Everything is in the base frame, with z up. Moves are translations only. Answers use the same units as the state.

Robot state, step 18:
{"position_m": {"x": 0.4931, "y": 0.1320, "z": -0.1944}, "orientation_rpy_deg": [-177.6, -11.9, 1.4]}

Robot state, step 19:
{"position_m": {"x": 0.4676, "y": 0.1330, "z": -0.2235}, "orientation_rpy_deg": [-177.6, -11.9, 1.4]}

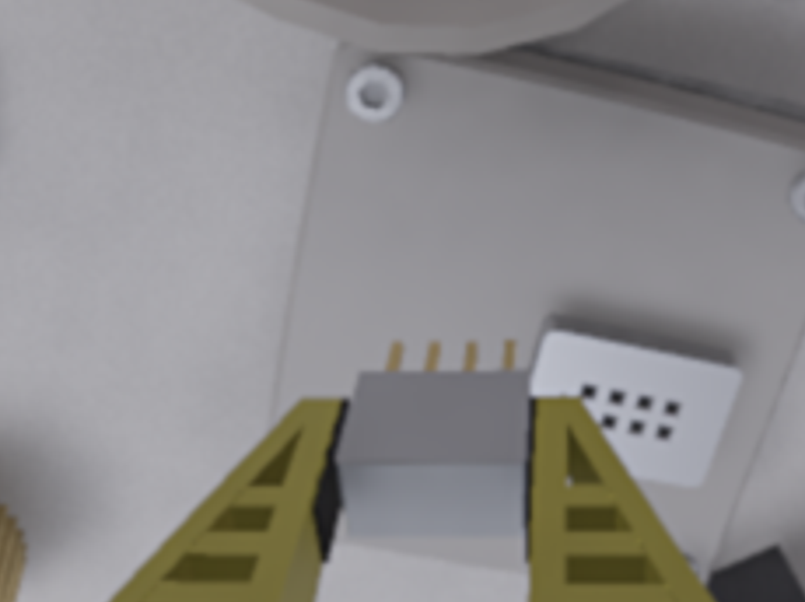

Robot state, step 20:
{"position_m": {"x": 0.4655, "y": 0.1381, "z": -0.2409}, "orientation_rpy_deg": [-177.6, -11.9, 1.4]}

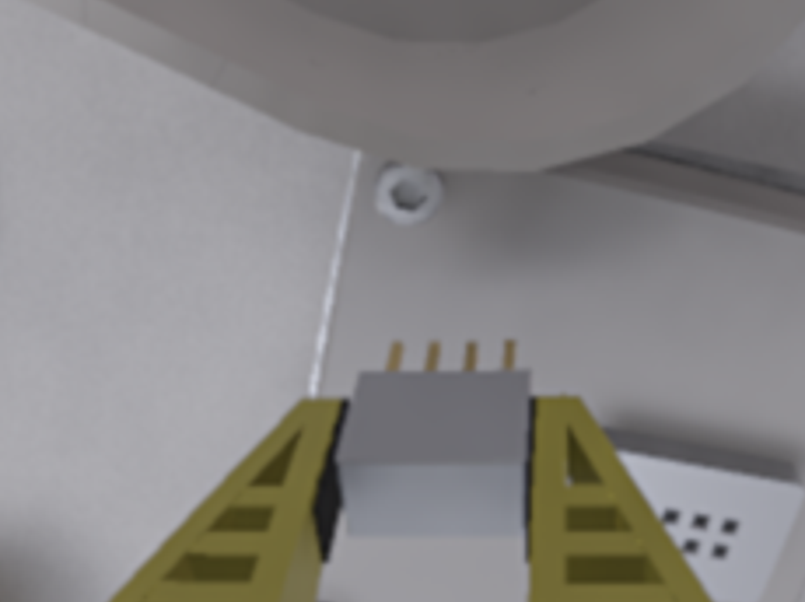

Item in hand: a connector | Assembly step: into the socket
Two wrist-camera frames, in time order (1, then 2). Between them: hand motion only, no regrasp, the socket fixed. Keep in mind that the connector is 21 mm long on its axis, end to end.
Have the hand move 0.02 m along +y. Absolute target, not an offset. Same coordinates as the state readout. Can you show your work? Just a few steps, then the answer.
Now at {"x": 0.4655, "y": 0.1381, "z": -0.2409}
Move by {"x": 0.0000, "y": 0.0200, "z": 0.0000}
x: 0.4655 + 0.0000 = 0.4655
y: 0.1381 + 0.0200 = 0.1581
z: -0.2409 + 0.0000 = -0.2409
=> {"x": 0.4655, "y": 0.1581, "z": -0.2409}
